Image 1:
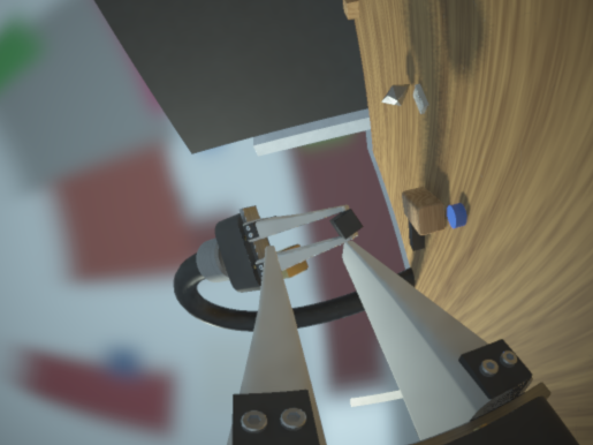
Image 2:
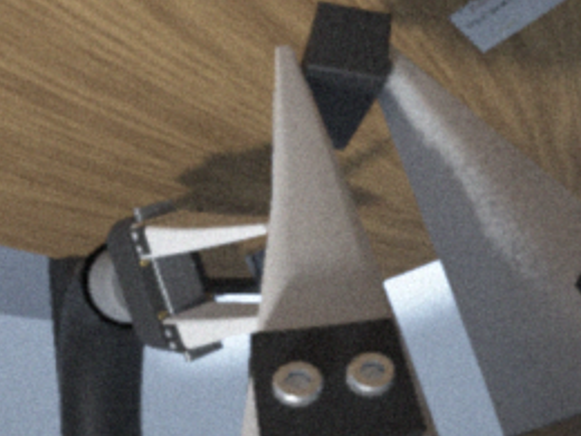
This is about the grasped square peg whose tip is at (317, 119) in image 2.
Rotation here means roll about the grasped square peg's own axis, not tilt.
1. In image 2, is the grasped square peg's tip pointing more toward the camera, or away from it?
away

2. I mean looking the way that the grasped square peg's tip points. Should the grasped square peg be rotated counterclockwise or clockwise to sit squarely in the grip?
counterclockwise
